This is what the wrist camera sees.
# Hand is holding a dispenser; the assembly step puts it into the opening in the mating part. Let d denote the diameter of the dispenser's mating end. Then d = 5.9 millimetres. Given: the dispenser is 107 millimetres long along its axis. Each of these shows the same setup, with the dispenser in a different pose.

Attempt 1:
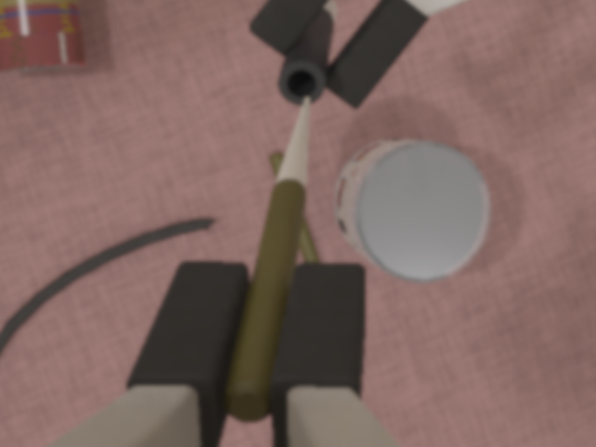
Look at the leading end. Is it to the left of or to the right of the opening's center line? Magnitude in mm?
2.1 mm right
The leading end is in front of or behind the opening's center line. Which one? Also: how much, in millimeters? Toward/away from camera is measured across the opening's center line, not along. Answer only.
2.5 mm behind
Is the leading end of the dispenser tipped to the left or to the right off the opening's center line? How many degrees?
0°
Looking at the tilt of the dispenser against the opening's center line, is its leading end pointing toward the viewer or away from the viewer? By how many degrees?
0°
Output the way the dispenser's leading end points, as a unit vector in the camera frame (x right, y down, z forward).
[-0.04, -0.35, 0.94]

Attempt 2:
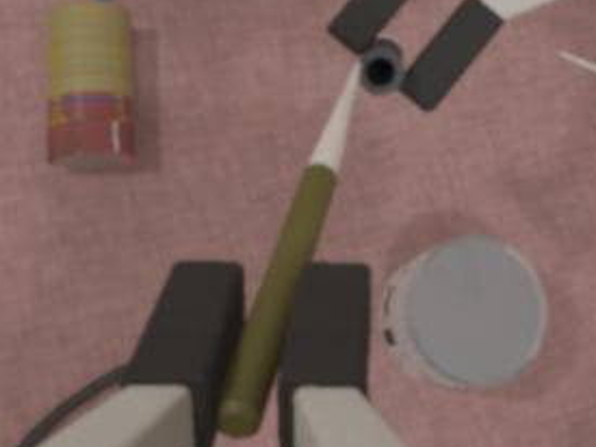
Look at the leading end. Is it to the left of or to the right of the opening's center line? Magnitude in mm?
4.9 mm left
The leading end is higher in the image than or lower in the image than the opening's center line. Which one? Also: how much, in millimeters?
1.9 mm higher
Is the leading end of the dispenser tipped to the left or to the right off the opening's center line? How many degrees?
7° right
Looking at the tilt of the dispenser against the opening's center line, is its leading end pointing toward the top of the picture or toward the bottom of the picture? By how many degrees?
21° up
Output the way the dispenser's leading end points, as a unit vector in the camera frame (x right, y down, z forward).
[0.09, -0.45, 0.89]

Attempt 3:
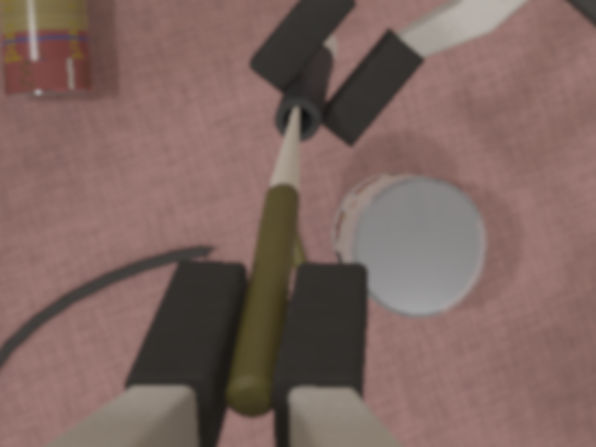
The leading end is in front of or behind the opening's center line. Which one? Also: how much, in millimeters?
4.3 mm in front
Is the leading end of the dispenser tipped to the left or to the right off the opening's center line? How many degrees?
3° left
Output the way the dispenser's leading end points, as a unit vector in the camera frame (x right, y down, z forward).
[-0.06, -0.32, 0.94]
